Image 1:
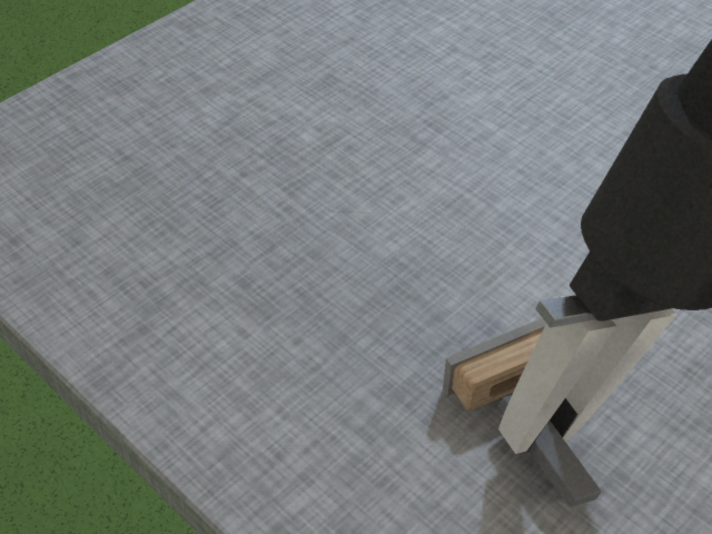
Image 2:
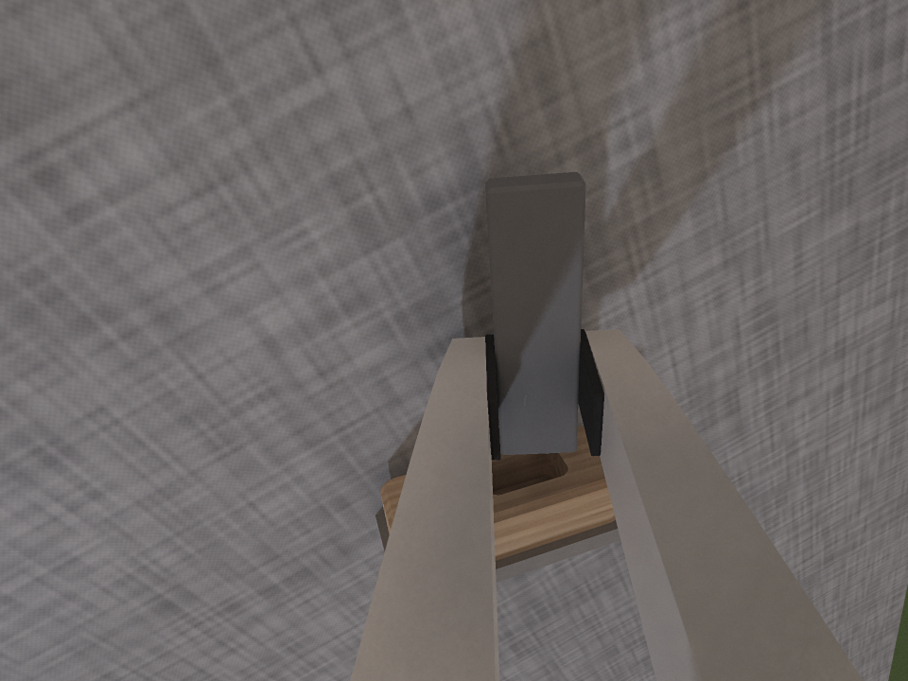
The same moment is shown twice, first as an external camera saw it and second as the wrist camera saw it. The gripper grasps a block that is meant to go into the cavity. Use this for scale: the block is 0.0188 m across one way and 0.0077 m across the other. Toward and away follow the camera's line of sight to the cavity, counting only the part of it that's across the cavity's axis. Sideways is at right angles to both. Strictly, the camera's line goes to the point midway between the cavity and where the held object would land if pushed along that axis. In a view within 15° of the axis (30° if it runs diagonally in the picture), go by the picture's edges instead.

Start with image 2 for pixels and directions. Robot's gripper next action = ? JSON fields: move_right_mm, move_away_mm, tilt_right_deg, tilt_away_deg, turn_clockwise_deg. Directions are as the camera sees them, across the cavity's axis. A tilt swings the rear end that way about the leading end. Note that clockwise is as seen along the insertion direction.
{"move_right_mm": -3.7, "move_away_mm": 1.0, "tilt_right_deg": 1, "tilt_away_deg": -2, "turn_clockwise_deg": -19}
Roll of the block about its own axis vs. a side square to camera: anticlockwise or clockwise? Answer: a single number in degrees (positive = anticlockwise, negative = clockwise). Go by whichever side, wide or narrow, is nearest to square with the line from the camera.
4.8
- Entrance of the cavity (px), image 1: [507, 385]
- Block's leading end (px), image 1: [513, 397]
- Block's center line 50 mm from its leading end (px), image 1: [565, 471]
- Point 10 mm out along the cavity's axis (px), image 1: [517, 398]
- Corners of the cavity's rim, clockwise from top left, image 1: [490, 386], [526, 371], [523, 383], [488, 398]
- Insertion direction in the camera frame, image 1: [-0.45, -0.66, 0.60]
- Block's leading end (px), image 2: [537, 445]
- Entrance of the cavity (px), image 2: [523, 469]
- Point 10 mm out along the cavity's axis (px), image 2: [522, 442]
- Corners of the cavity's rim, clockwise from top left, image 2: [475, 466], [552, 444], [572, 473], [490, 497]
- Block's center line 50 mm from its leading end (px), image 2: [535, 264]
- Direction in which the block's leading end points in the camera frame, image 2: [0.09, 0.85, 0.53]
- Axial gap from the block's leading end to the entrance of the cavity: 10.0 mm
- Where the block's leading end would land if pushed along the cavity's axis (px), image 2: [537, 472]
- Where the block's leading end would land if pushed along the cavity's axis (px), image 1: [503, 384]
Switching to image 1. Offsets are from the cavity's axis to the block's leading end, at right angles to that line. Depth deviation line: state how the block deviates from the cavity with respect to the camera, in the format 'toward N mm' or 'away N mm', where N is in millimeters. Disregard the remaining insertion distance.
toward 3.5 mm
